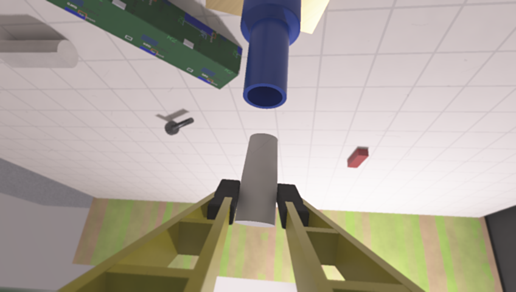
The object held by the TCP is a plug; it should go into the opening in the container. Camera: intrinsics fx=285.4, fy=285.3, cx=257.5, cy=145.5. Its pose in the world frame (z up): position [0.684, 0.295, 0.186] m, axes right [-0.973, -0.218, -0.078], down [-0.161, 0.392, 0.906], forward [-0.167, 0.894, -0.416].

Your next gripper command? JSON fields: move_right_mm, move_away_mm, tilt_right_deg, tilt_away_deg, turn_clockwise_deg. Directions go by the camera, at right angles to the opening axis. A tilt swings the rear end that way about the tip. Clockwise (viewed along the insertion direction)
{"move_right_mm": -1.2, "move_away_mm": -8.5, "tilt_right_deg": 2, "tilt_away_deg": -3, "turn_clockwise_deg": 0}
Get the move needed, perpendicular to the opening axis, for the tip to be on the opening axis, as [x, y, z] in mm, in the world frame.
[2.8, -8.1, 0.0]
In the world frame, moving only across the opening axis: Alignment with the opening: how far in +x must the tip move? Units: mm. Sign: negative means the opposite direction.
+2.8
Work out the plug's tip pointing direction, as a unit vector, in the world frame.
[-0.02, -0.06, -1.00]
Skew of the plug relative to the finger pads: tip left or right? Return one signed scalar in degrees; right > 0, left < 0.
+2
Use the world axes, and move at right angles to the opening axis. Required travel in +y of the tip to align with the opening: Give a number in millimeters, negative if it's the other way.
-8.1
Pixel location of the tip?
(263, 139)
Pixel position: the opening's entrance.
(264, 97)
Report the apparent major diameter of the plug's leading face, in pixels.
28 px
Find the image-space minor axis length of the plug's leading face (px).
11 px
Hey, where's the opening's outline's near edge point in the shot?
(265, 86)
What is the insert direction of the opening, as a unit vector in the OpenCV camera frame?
[0.08, -0.91, 0.42]
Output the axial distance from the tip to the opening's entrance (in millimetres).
18.3 mm
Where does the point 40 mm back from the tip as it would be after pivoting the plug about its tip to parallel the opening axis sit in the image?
(257, 223)
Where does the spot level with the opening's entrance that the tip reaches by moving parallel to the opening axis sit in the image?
(266, 106)
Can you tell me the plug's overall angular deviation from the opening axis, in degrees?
3 deg
